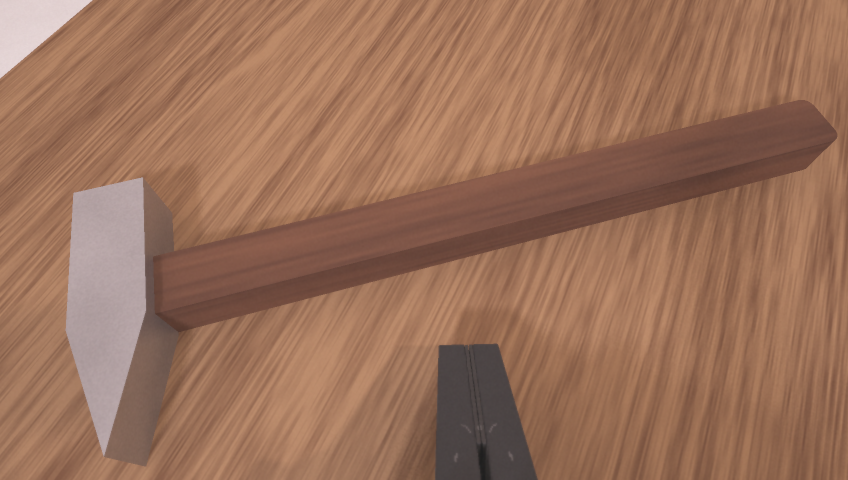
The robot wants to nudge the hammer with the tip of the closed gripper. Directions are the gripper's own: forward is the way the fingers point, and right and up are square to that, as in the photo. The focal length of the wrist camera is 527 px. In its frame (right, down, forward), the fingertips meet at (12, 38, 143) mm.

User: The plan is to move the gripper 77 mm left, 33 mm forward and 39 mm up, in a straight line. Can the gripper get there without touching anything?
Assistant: No.

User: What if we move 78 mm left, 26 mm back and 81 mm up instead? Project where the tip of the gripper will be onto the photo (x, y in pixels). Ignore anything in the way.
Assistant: (7, 99)
